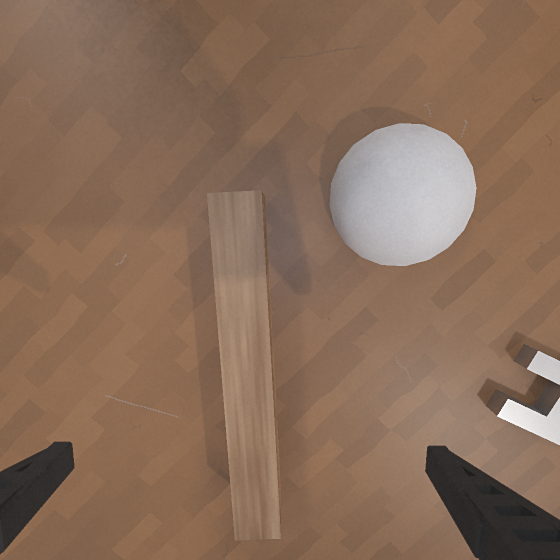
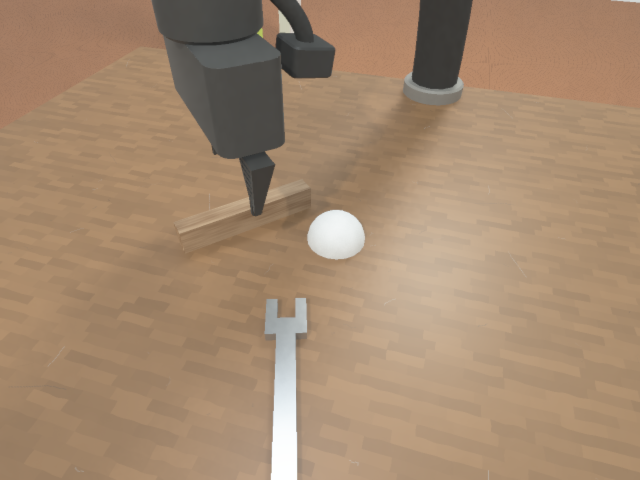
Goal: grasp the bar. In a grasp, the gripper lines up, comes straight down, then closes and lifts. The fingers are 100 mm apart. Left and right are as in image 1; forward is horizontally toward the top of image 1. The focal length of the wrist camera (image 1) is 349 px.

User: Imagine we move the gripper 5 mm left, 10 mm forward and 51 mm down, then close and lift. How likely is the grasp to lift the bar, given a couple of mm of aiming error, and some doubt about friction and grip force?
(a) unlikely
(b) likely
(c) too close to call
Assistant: b

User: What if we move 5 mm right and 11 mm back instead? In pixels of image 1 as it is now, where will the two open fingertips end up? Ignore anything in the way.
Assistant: (96, 488) and (441, 492)

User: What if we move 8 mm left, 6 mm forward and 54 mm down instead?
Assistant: (128, 361) and (358, 364)

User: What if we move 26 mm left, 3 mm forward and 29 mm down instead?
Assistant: (47, 396) and (321, 398)
